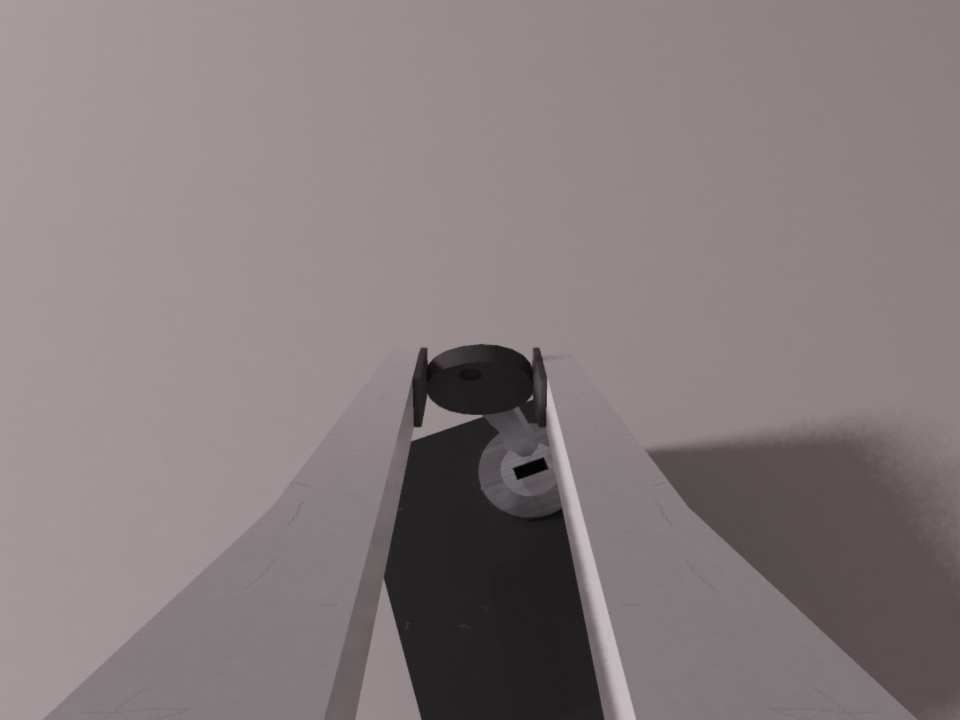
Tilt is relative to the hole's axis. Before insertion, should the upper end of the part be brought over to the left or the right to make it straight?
right

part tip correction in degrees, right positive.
-12

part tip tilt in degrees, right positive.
12

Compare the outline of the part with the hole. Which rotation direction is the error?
Clockwise

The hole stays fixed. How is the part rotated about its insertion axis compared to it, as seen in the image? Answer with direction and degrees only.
clockwise 18 degrees

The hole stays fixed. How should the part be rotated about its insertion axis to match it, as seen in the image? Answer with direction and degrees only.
counterclockwise 18 degrees

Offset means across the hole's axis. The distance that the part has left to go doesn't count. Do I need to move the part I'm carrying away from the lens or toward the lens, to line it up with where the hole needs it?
I need to move it toward the lens.

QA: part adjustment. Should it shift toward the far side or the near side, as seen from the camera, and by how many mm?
Near side, 3 mm

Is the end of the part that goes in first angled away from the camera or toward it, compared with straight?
away

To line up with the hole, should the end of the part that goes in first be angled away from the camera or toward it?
toward

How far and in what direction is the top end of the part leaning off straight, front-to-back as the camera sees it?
3° toward the camera
